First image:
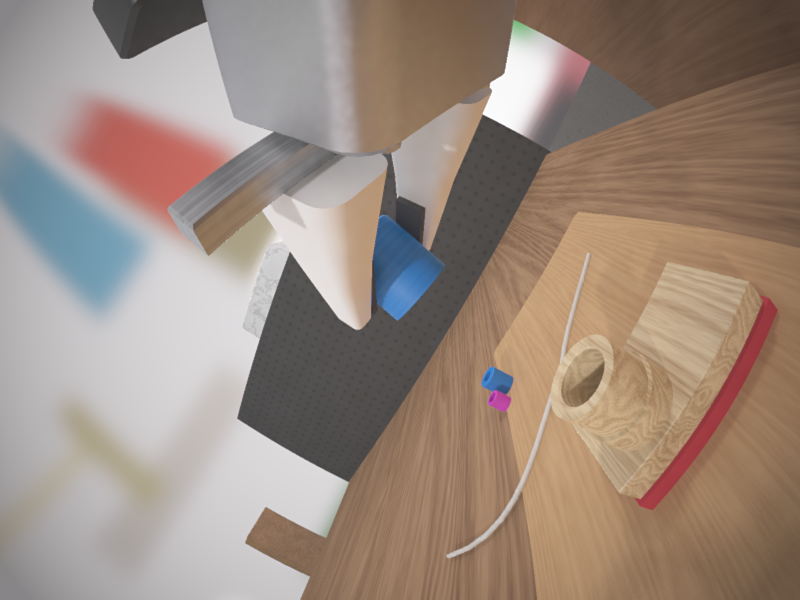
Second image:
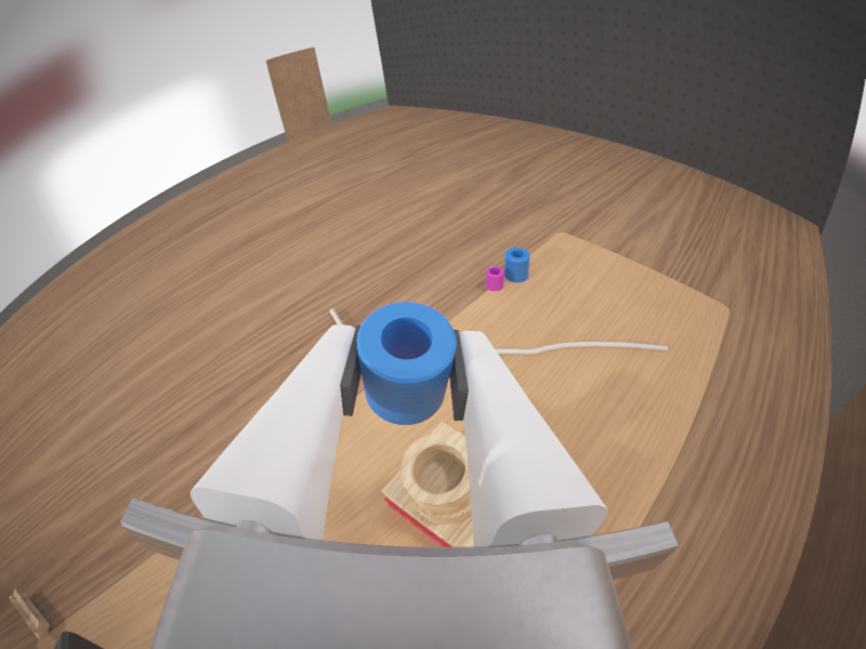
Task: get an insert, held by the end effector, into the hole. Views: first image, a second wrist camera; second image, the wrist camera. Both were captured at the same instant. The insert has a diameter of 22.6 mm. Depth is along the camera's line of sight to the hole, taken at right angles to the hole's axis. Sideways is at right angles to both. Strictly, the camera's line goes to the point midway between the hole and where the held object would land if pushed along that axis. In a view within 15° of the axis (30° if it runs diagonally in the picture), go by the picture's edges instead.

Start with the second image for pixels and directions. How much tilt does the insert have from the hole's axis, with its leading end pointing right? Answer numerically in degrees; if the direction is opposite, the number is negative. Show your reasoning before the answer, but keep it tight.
Leading end at (405, 388)
20 mm back along its center line: (406, 347)
If it were straight, that would be at (387, 343)
The difference has a component of 16.1 px right
At about 4.24 px/mm, that's 16.1 / 4.24 = 3.8 mm
Its tail end leans asin(3.8 / 20) = 11° that way, so its leading end points left
Answer: -11
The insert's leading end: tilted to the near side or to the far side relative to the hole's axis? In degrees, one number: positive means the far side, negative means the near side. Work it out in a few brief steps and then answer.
Leading end at (405, 388)
20 mm back along its center line: (406, 347)
If it were straight, that would be at (387, 343)
The difference has a component of 9.5 px to the near side
At about 3.21 px/mm, that's 9.5 / 3.21 = 3.0 mm
Its tail end leans asin(3.0 / 20) = 9° that way, so its leading end points to the far side
Answer: 9
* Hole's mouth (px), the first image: (580, 376)
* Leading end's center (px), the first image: (420, 292)
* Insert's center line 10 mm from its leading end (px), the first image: (396, 271)
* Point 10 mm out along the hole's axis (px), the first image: (560, 365)
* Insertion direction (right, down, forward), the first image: [0.89, 0.45, 0.05]
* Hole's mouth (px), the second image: (438, 467)
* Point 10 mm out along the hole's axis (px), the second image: (435, 459)
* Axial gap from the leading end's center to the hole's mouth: 66.0 mm
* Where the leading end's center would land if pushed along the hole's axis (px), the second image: (438, 467)
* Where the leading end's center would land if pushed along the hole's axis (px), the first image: (580, 376)
